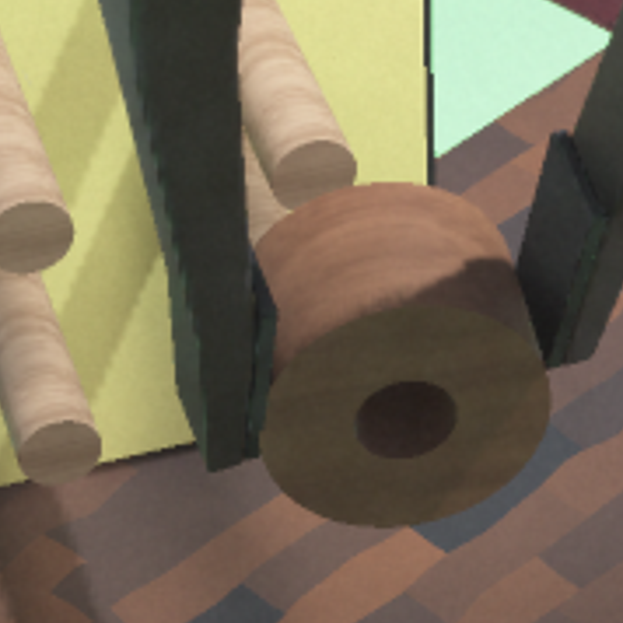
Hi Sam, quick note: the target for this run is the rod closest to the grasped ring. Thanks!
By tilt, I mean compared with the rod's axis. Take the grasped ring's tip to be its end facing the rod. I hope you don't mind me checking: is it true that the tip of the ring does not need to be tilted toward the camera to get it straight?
No
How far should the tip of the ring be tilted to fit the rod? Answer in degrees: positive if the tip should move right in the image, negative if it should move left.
-7°
